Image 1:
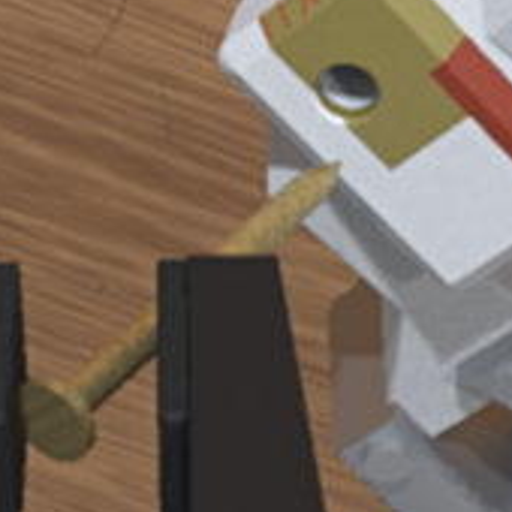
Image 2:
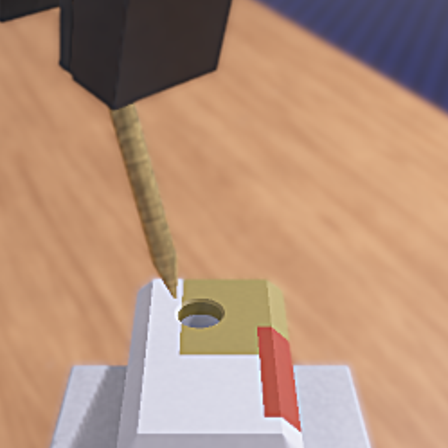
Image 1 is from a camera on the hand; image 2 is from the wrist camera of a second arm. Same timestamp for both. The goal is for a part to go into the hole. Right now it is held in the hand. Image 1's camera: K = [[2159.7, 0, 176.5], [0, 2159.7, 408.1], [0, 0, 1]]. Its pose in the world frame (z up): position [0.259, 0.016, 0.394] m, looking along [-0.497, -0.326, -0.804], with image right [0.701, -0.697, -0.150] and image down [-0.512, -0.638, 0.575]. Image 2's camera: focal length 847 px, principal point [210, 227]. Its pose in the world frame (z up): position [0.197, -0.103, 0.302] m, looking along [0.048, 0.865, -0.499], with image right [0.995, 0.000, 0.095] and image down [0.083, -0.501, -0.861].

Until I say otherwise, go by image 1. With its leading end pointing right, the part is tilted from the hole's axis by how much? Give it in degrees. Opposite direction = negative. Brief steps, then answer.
Leading end at [340, 162]
30 mm back along its center line: [107, 371]
If it were straight, that would be at [266, 415]
The difference has a component of 166.1 px left
At about 15.52 px/mm, that's 166.1 / 15.52 = 10.7 mm
Its tail end leans asin(10.7 / 30) = 21° that way, so its leading end points right
=> 21

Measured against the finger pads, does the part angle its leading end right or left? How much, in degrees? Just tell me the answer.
Right, 34°

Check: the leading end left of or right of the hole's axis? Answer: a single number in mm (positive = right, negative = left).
0.9

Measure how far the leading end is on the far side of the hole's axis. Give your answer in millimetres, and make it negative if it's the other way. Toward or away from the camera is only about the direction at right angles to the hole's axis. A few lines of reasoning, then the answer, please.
Image 1: leading end at [340, 162], hole at [346, 94]
Image 2: leading end at [175, 298], hole at [199, 312]
Let g be the gap along the axis, d the offset away from image 1's camera, and s the offset to the right in image 1
s ≈ 0.9 mm
In image 1 it looks 4.9 mm out along the axis: 0.53 g + 0.85 d = 4.9
In image 2 it looks 1.5 mm out along the axis: 0.81 g - 0.31 d - 0.5 s = 1.5
Solving: g = 3.7 mm, d = 3.4 mm
=> 3.4
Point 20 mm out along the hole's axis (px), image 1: [301, 246]
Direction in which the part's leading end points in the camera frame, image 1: [0.55, -0.53, 0.65]
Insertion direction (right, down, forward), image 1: [0.21, -0.62, 0.75]
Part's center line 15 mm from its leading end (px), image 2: [135, 154]
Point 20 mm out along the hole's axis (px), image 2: [198, 138]
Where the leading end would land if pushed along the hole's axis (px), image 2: [176, 328]
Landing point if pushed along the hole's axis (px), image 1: [347, 135]
